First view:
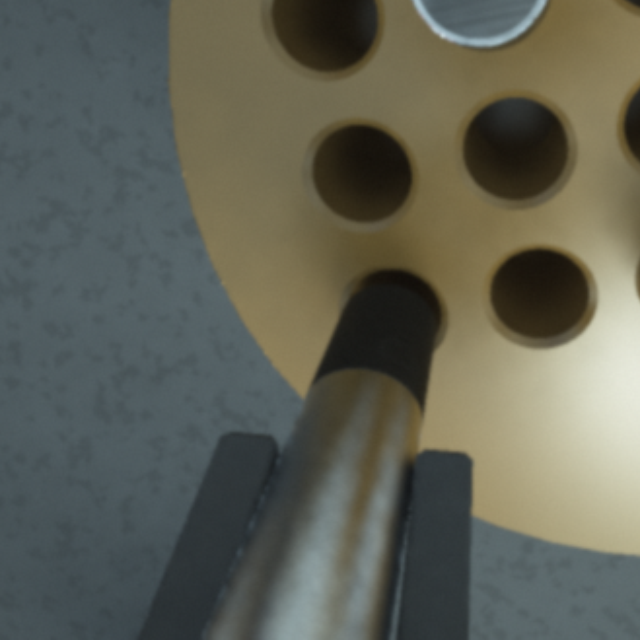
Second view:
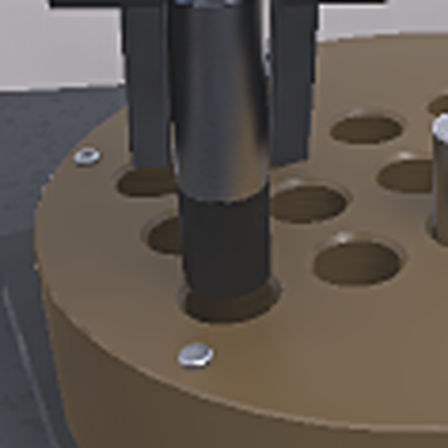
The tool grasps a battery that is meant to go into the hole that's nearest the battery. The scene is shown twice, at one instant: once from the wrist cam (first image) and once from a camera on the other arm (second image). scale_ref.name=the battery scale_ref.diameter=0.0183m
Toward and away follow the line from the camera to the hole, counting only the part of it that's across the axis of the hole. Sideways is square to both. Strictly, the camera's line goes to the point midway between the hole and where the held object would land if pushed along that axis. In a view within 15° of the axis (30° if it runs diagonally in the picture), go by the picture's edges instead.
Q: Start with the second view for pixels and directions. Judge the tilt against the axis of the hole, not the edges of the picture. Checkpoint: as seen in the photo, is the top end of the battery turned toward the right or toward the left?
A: right
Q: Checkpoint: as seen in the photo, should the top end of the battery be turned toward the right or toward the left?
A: left
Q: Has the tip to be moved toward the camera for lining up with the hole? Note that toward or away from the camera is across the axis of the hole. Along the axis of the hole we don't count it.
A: yes
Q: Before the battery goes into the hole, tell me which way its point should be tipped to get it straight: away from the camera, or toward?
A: Toward
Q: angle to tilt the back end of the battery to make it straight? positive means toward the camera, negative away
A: -5°
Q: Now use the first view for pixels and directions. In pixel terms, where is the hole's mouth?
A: (393, 316)
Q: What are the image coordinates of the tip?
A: (388, 325)
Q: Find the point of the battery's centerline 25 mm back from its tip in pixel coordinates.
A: (360, 425)
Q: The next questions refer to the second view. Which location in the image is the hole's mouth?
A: (229, 293)
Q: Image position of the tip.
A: (227, 271)
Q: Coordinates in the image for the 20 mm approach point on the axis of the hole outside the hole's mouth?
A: (220, 210)
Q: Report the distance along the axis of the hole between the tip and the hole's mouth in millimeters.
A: 5 mm
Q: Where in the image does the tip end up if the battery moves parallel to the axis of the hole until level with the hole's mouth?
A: (229, 291)
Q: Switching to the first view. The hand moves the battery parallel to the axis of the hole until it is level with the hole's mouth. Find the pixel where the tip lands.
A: (393, 313)
